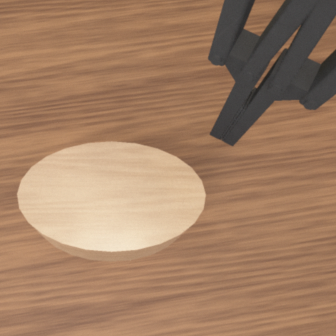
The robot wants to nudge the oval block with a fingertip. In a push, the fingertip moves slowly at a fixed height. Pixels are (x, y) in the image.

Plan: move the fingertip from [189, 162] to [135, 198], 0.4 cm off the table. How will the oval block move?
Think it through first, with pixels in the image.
In the image, it goes mostly left.
The center of mass is at [111, 205]. Projected to the push's height, it's at [111, 213].
The push's line passes through the center of mass.
Pushing left, through the center of mass, slides it with almost no turn.
Answer: It slides along with almost no turn.
